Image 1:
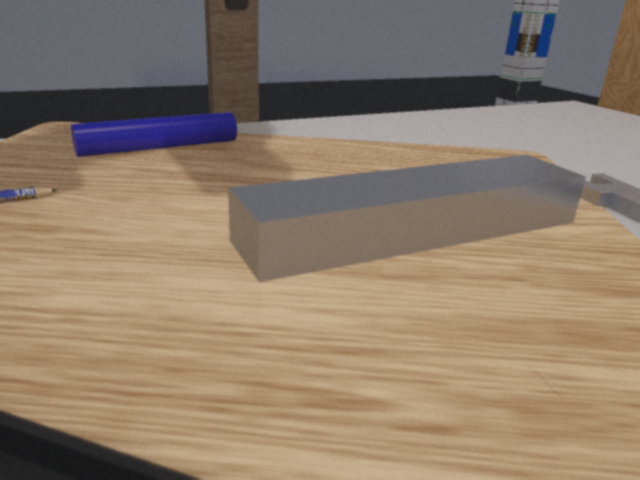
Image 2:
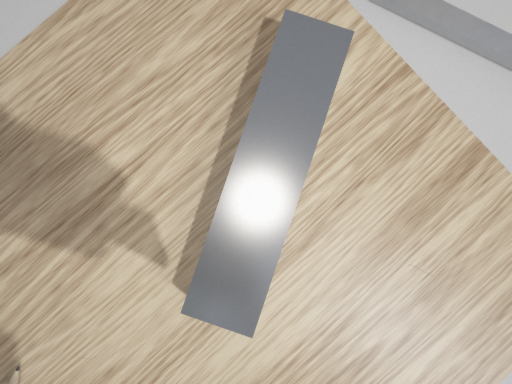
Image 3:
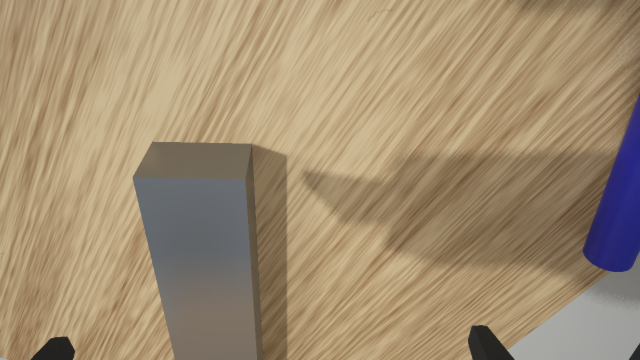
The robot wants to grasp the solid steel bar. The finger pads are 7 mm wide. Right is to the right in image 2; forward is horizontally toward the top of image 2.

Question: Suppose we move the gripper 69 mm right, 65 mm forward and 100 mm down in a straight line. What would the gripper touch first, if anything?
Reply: Nothing
